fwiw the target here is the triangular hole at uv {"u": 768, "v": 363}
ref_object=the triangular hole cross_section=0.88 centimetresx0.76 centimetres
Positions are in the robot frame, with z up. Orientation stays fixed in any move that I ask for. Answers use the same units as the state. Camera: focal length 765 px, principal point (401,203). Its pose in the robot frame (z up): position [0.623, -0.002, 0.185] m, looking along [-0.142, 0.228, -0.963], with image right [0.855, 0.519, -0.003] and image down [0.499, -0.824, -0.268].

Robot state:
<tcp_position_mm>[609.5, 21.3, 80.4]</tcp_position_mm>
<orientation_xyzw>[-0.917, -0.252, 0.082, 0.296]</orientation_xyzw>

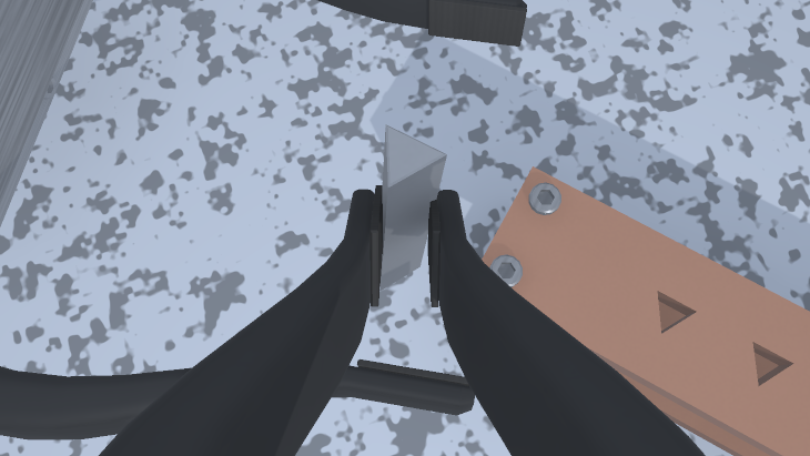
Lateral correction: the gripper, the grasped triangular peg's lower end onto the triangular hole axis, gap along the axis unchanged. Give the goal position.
[680.7, 47.8, 80.4]
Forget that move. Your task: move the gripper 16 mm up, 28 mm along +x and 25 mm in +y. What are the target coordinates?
[637.5, 46.3, 96.4]
